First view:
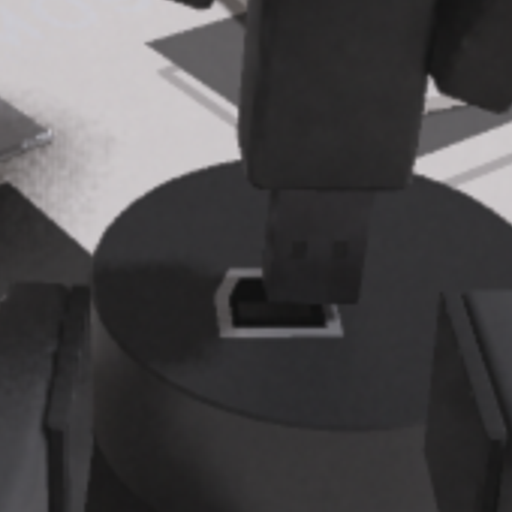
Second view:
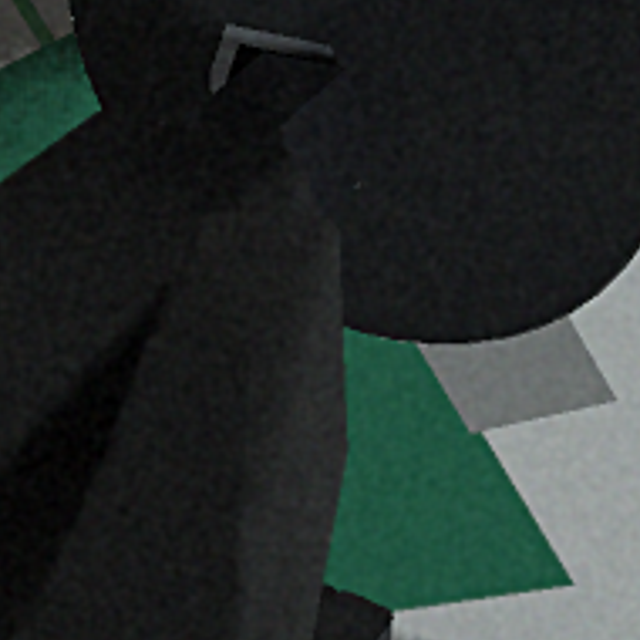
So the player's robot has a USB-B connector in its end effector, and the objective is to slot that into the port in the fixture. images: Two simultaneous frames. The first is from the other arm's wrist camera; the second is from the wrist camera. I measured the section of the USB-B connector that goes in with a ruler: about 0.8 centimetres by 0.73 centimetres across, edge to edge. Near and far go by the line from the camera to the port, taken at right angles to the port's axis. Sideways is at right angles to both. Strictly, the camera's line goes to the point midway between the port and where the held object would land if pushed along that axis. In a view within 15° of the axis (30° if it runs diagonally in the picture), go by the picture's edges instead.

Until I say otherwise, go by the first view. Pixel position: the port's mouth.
(275, 302)

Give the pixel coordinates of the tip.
(307, 282)

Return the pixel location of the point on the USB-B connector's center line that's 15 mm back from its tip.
(325, 131)

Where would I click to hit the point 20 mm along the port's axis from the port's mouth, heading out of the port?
(293, 103)

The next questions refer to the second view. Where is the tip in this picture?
(308, 110)

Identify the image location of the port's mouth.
(282, 103)

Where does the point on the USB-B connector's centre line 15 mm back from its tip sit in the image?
(177, 230)

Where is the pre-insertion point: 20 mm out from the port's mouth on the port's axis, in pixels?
(92, 276)

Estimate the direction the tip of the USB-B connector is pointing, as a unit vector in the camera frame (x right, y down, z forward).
[0.37, -0.37, 0.85]

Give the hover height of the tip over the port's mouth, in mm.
1.5

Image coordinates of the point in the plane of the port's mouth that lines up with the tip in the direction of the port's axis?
(320, 99)

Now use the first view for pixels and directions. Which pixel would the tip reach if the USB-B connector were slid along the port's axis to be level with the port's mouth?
(305, 296)

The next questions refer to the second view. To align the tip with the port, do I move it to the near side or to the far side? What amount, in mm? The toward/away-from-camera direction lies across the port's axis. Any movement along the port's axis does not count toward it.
2.6 mm to the far side

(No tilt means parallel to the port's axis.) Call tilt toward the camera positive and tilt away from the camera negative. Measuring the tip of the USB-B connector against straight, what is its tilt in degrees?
-3°

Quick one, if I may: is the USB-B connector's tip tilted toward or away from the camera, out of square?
Away
